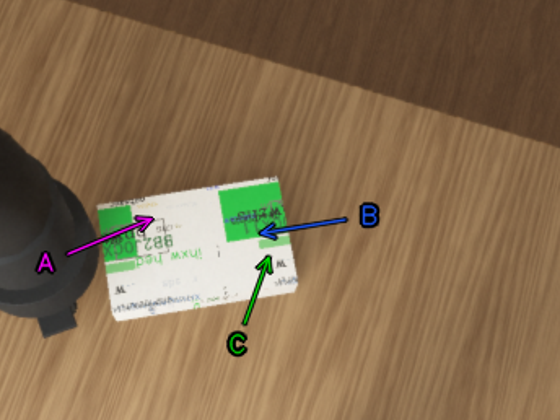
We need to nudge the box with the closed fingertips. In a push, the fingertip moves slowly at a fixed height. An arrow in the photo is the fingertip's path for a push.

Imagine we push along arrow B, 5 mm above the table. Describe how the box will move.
It slides along with almost no turn.
